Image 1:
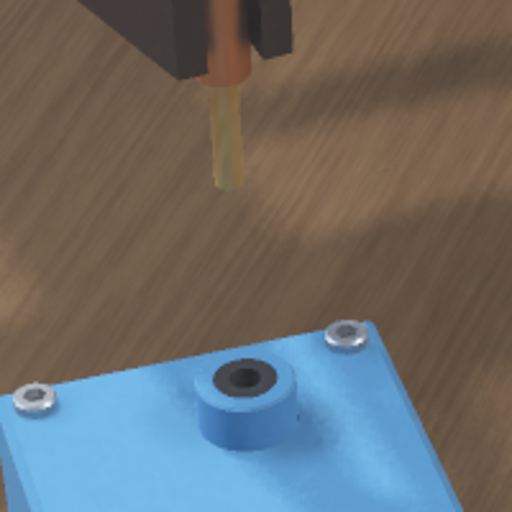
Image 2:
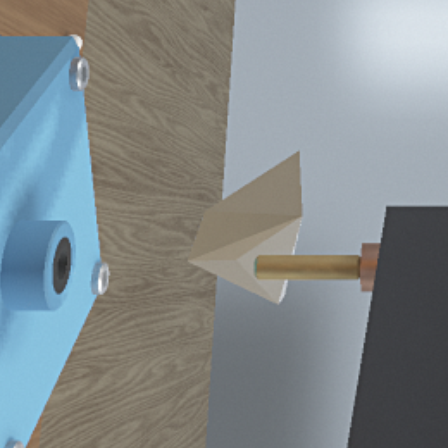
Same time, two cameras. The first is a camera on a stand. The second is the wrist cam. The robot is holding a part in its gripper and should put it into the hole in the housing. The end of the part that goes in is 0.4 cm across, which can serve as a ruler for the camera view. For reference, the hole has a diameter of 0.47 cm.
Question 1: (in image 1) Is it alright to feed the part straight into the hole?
Yes. It's lined up and straight, so guide it straight in.
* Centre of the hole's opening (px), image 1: (245, 378)
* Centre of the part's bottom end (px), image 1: (229, 185)
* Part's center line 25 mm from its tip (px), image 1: (219, 24)
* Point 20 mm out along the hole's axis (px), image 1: (236, 262)
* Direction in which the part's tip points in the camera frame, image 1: [0.04, 0.69, 0.72]
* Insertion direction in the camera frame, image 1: [0.05, 0.69, 0.72]
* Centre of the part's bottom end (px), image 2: (255, 267)
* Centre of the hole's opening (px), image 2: (62, 265)
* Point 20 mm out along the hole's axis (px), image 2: (180, 266)
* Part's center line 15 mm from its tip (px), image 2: (344, 267)
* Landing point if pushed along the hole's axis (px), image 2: (62, 265)
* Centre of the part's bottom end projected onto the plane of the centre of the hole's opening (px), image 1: (244, 378)
